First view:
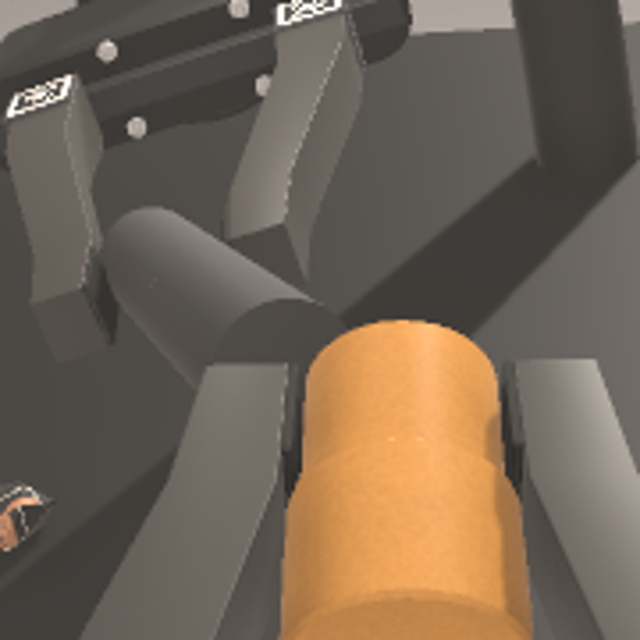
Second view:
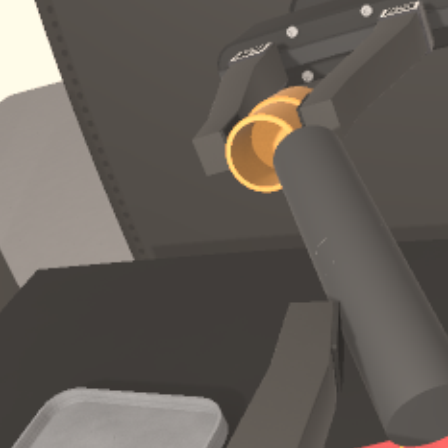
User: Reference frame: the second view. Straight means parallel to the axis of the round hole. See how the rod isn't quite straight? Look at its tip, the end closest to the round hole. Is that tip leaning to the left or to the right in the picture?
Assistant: Left
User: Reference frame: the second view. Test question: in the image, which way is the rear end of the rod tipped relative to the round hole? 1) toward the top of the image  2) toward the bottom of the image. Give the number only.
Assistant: 2
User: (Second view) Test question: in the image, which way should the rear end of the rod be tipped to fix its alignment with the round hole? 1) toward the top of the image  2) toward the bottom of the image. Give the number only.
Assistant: 1
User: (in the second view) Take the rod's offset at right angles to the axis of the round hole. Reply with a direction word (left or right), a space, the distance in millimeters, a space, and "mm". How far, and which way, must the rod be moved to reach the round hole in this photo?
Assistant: left 14.9 mm
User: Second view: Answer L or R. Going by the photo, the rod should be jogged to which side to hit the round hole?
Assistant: L
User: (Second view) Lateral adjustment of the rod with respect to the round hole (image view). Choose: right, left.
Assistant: Left
